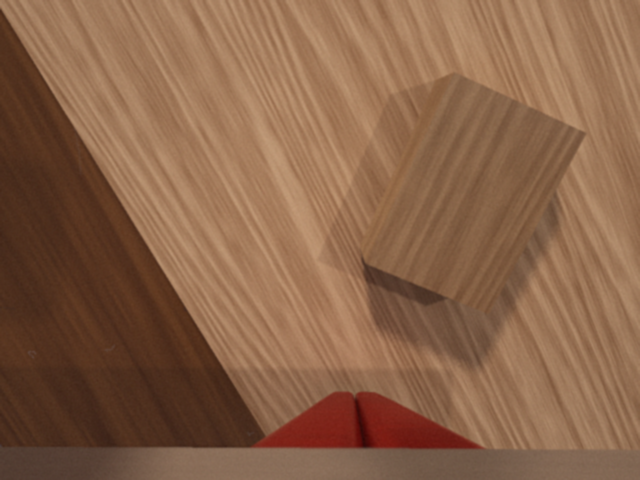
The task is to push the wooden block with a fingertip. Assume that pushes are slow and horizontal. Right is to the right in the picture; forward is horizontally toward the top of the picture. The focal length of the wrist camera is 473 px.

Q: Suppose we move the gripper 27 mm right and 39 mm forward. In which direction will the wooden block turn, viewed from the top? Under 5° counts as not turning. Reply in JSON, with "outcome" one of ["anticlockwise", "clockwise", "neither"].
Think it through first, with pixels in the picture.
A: The push goes from [353, 408] to [455, 276].
In the picture, it goes mostly up.
The center of mass is at [462, 195]. Projected to the push's height, it's at [458, 193].
The push's line passes right of the center of mass.
Pushing up, right of the center of mass, turns it counterclockwise.
Answer: {"outcome": "anticlockwise"}
